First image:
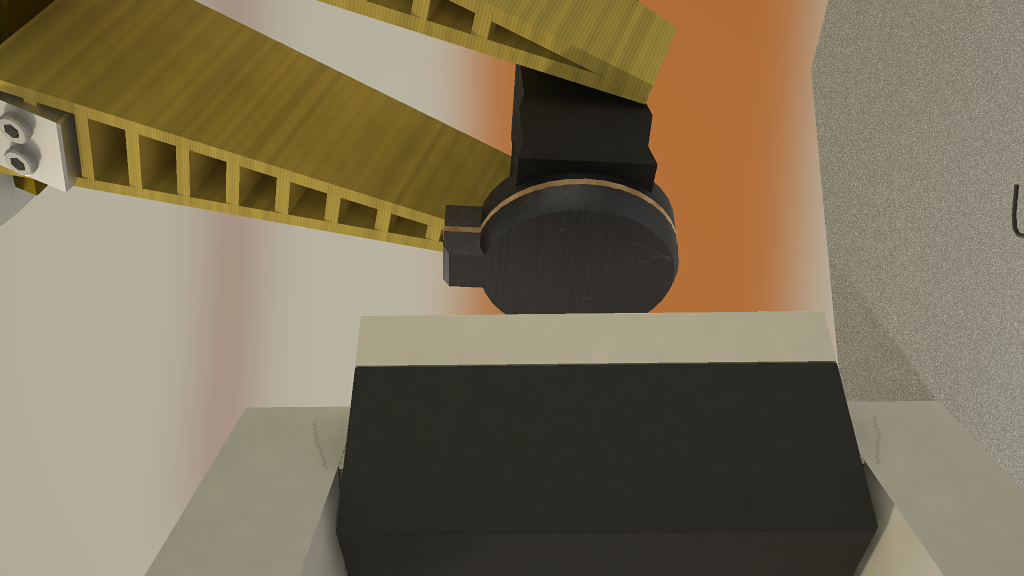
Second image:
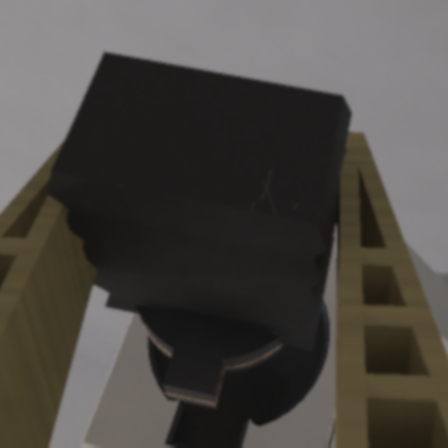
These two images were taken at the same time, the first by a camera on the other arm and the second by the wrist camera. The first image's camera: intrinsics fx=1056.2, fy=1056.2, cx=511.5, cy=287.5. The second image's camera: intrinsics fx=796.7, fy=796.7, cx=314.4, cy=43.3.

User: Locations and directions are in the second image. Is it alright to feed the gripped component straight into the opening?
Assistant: Not yet. Swing the gripped component's rear end 2° left, pivoting on its leading end. Roll it 4° clockwise, as seen from its rear end. Then guide it straight in.
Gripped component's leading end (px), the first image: (577, 276)
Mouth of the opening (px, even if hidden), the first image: (584, 416)
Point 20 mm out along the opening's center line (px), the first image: (578, 301)
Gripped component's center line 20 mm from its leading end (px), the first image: (574, 179)
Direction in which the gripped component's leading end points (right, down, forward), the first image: [-0.02, 0.78, -0.62]
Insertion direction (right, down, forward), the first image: [0.00, 0.76, -0.65]
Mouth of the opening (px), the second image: (239, 331)
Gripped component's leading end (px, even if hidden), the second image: (225, 285)
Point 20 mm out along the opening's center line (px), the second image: (230, 297)
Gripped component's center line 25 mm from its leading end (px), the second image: (216, 225)
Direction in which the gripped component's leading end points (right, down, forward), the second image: [-0.04, 0.60, 0.80]
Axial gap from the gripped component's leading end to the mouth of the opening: 25.3 mm
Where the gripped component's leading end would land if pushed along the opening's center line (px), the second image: (236, 330)
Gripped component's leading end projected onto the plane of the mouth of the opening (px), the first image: (585, 419)
